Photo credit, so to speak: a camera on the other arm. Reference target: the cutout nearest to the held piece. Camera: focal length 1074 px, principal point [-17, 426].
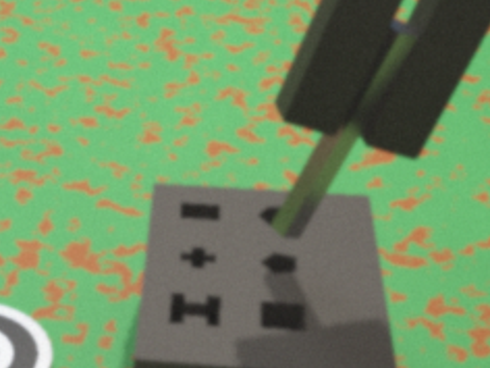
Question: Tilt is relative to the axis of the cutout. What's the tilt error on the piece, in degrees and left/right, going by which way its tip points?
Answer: 17° left
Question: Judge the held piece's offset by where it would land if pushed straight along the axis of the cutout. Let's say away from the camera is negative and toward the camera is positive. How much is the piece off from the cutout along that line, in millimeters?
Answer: -2.1 mm
